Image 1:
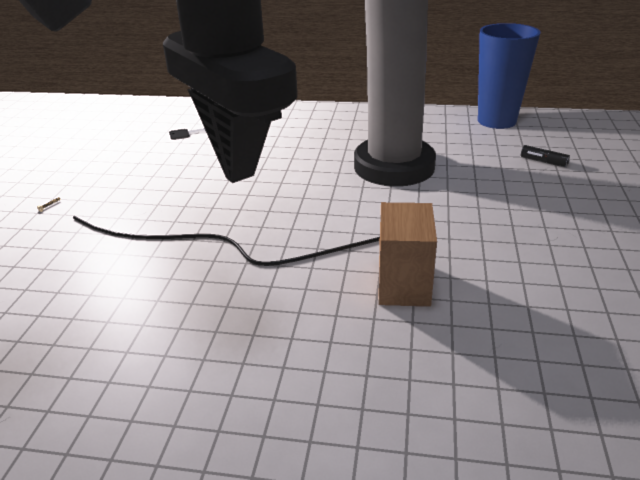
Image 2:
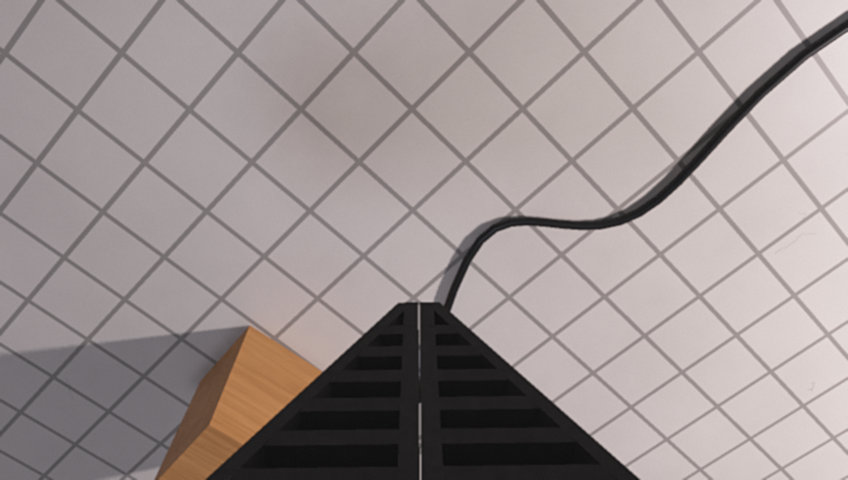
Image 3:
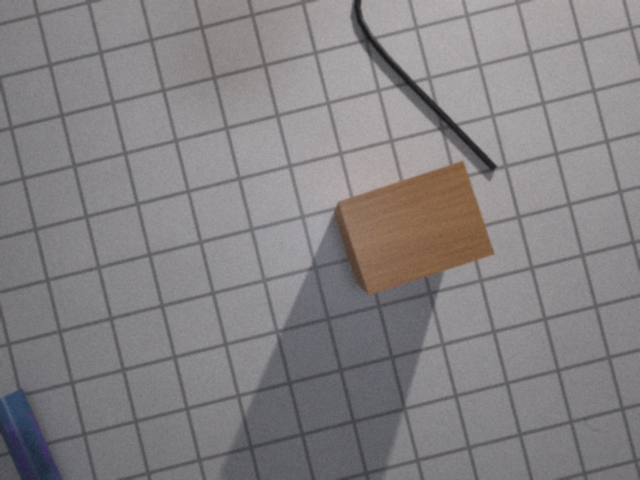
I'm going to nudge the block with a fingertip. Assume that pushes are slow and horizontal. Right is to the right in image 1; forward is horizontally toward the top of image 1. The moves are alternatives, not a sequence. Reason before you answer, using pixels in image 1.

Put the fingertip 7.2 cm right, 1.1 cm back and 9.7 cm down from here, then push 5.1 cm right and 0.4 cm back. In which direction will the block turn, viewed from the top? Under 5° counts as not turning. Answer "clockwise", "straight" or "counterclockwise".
Center of mass: [405, 253]
Path: [341, 289] to [406, 291]
Looking along the push, its line passes 2.2 cm right of the center of mass.
Pushing on the right turns it counterclockwise.
Answer: counterclockwise

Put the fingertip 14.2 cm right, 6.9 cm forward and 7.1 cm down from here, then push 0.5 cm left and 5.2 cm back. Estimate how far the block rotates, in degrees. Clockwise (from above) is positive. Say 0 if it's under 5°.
Center of mass: [405, 253]
Path: [418, 207] to [421, 240]
Looking along the push, its line passes 1.3 cm left of the center of mass.
Pushing on the left turns it clockwise.
Answer: 37

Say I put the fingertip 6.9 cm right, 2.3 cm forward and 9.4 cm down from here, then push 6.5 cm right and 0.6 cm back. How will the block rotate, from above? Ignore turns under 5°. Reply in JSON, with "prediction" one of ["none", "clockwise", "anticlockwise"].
Center of mass: [405, 253]
Path: [336, 261] to [415, 263]
Looking along the push, its line passes 1.1 cm left of the center of mass.
Pushing on the left turns it clockwise.
Answer: {"prediction": "clockwise"}
